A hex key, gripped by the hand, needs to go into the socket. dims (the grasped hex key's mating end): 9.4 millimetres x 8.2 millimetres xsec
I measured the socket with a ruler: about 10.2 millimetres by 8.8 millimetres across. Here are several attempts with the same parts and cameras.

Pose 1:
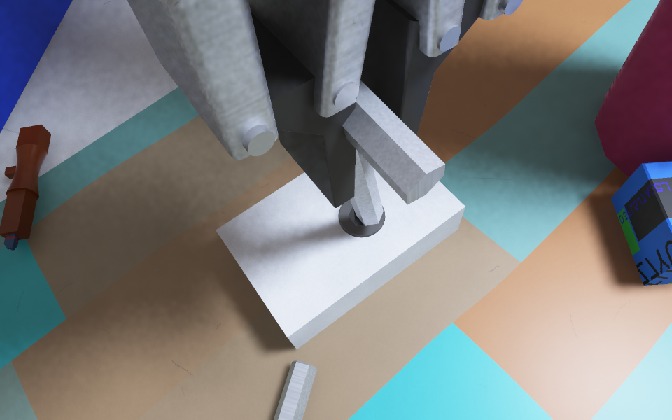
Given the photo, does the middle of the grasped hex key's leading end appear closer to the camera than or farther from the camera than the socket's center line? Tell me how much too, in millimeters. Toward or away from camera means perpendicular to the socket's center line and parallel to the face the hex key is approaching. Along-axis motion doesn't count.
4.3 mm closer
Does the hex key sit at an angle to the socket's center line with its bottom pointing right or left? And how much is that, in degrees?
5 degrees right
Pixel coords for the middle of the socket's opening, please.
[361, 214]
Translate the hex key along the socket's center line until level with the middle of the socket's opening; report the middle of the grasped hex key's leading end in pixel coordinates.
[370, 224]
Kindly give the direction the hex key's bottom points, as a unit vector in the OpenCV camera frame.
[0.17, 0.32, 0.93]

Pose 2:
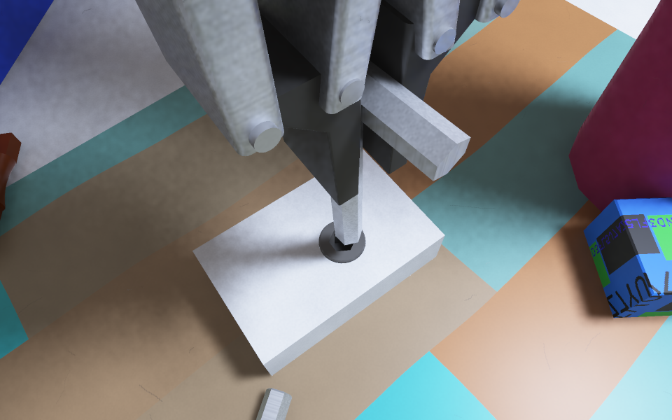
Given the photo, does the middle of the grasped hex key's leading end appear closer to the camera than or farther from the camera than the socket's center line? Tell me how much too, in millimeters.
2.8 mm closer
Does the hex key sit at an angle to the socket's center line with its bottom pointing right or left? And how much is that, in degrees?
2 degrees right
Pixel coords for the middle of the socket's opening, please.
[342, 239]
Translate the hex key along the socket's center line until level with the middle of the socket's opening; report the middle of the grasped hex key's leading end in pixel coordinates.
[348, 246]
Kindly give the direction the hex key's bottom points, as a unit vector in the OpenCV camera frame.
[0.05, 0.44, 0.90]

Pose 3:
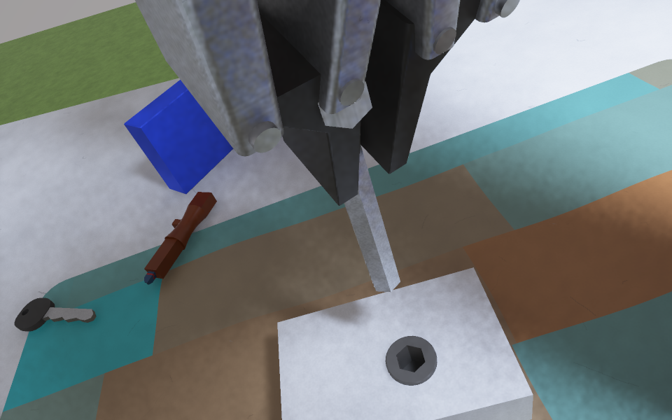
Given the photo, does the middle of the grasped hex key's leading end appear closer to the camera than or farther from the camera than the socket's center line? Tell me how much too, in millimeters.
12.7 mm farther
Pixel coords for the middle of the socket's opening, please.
[410, 358]
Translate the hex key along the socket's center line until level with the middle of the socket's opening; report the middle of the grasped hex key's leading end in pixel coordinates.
[400, 326]
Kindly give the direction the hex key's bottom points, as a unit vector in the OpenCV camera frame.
[0.27, 0.71, 0.65]
